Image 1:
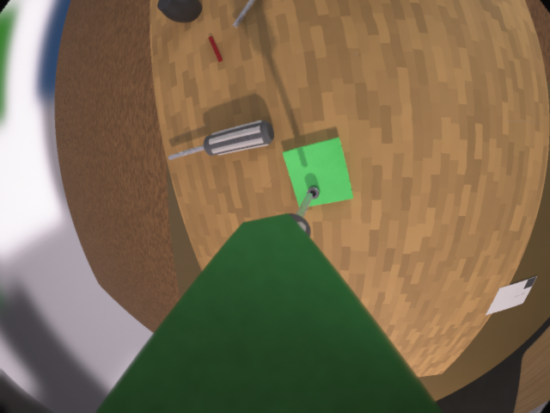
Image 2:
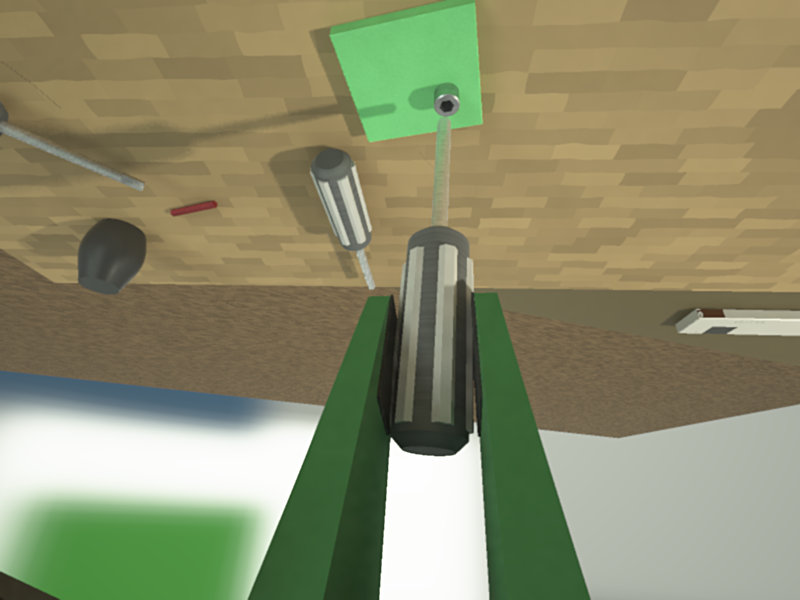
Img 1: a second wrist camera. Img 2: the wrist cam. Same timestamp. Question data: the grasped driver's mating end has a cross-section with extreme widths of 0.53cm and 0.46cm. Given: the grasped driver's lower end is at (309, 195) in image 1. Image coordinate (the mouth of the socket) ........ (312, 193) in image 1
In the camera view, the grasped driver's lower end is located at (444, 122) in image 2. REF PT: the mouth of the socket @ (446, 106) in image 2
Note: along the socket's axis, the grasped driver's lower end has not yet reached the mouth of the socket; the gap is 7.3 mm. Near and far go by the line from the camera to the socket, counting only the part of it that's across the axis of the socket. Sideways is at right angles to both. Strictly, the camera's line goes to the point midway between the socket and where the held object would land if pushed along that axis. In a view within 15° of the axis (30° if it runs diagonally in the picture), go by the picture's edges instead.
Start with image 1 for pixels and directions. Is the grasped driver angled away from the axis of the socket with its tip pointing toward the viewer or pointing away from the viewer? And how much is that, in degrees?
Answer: Away, 3°

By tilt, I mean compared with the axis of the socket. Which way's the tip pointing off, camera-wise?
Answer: Away from the camera.

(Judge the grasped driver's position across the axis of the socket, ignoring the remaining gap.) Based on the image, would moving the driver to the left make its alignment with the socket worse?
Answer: Yes

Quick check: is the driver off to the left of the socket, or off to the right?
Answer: It's off to the left.
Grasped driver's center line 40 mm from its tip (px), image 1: (299, 215)

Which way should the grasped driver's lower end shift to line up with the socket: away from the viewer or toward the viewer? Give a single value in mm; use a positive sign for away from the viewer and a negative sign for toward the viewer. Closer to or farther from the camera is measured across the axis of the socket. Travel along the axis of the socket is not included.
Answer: 0.2

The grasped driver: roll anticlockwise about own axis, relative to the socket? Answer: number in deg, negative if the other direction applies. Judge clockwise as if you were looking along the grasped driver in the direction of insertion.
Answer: -6

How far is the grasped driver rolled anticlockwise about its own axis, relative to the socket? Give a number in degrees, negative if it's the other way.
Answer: -6
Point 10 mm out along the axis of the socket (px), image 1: (310, 198)

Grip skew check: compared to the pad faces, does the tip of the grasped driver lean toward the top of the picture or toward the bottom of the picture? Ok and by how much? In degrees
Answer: Down, 3°
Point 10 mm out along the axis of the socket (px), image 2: (447, 123)
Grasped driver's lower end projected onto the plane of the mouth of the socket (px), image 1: (311, 192)
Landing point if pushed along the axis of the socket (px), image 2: (444, 109)

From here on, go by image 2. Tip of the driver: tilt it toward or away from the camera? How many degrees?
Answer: Toward, 2°

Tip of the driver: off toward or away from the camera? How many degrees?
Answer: Away, 2°
